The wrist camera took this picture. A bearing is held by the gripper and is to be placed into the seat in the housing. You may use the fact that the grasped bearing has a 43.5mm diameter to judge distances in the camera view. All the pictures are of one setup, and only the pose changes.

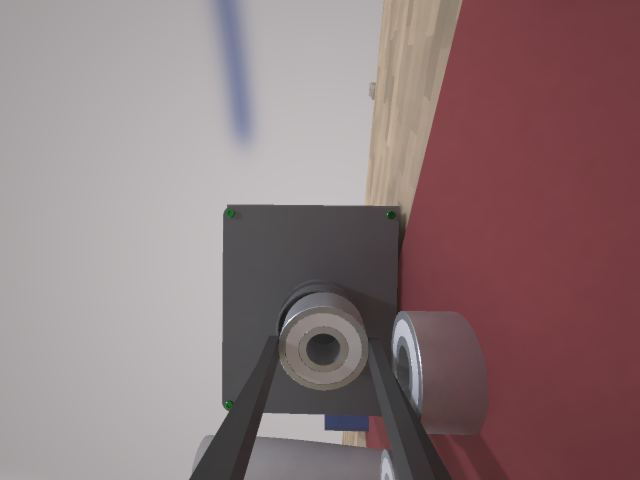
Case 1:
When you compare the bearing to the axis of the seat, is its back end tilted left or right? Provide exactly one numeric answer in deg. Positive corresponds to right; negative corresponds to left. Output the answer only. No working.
1
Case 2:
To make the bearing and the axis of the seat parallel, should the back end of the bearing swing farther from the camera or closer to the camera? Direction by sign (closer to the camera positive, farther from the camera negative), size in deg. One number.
9
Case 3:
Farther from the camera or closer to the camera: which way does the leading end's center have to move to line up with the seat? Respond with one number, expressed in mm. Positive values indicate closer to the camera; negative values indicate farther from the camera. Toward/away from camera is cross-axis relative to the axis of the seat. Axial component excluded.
-2
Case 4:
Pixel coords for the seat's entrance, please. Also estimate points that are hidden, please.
(317, 330)
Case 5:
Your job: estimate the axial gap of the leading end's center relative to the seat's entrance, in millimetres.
5

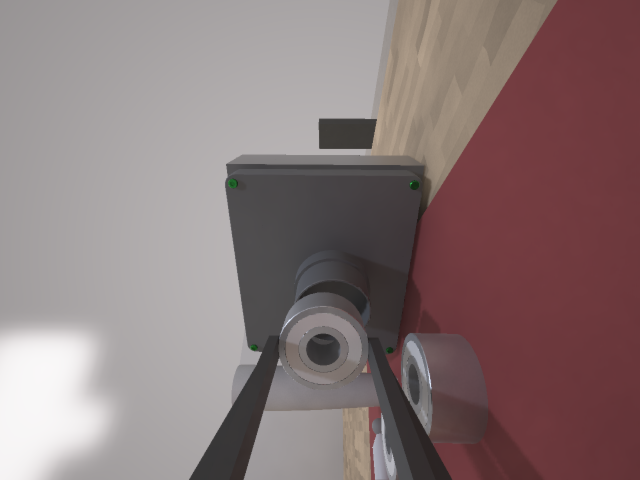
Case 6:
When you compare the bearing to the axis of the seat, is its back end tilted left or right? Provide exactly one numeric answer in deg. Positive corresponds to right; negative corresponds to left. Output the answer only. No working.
0
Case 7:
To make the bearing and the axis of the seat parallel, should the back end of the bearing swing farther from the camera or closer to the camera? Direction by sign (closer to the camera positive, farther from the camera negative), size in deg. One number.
-16
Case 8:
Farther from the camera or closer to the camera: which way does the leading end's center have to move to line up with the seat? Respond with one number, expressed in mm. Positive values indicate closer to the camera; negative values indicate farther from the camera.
-2
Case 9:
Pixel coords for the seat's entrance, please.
(332, 312)
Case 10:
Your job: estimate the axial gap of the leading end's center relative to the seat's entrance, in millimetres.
18

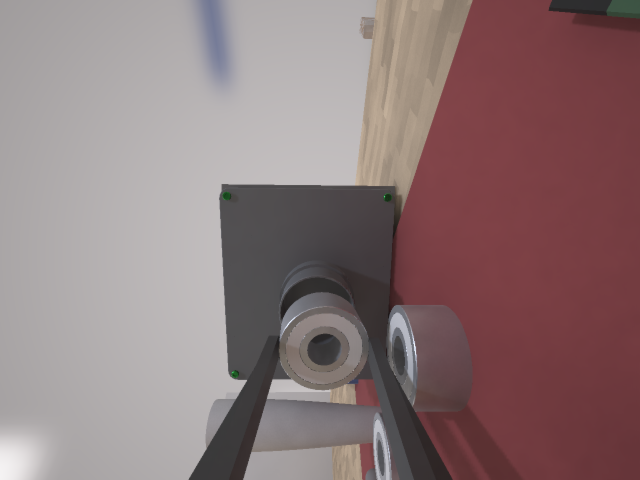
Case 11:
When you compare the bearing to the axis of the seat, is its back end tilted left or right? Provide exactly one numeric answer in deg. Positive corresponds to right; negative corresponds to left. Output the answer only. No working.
3
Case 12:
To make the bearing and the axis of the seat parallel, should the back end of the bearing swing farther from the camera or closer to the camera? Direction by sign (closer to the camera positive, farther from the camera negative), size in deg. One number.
0
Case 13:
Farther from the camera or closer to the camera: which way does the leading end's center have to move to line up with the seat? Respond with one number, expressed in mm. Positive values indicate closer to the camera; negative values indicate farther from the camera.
3
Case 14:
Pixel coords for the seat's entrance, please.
(317, 312)
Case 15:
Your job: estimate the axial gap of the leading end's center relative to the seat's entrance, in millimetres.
19

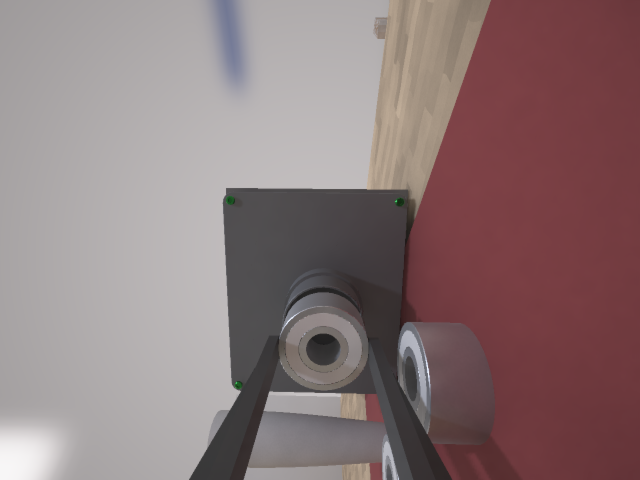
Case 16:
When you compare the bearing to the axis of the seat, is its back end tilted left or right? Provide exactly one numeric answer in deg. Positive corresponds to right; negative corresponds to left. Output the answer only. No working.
0
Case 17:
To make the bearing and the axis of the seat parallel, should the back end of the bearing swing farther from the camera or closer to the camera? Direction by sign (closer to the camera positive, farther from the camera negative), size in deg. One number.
0
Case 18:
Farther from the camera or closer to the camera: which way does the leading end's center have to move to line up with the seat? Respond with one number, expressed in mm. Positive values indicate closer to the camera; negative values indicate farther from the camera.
0
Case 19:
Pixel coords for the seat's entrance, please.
(323, 325)
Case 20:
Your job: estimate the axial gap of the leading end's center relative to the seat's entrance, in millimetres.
7

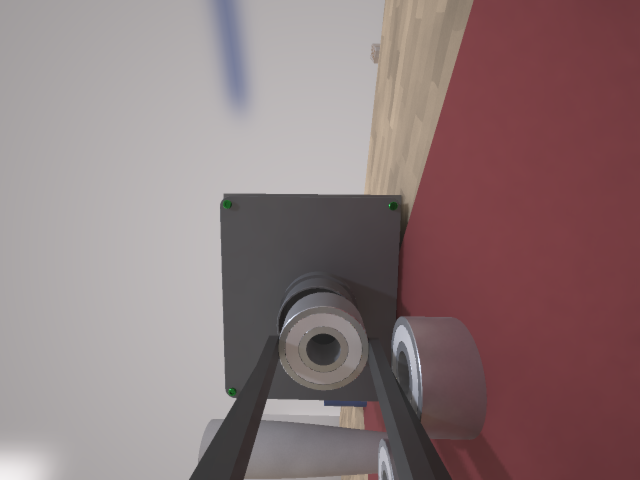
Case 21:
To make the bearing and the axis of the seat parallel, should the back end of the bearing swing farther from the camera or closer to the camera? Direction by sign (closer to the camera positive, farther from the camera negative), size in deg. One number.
4
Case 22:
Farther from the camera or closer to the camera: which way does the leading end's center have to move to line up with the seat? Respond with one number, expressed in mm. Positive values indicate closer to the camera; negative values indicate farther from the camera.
0
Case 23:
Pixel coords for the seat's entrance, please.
(317, 326)
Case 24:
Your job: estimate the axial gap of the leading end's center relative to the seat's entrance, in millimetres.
7

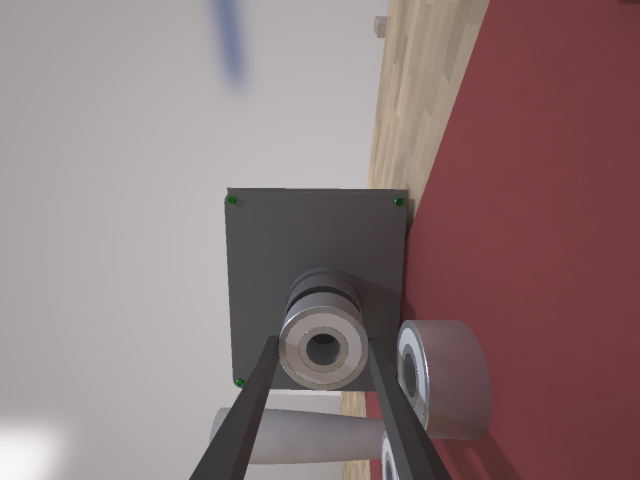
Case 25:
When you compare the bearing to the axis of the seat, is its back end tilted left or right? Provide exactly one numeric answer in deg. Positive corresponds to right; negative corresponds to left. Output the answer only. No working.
0
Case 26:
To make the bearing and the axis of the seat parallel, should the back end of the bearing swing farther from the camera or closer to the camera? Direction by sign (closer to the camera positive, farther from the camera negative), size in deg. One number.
0
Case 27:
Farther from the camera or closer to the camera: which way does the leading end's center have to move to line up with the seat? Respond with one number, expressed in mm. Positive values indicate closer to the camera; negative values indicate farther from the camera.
0
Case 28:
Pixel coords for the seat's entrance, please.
(323, 323)
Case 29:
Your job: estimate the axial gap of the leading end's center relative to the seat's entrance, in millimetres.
9
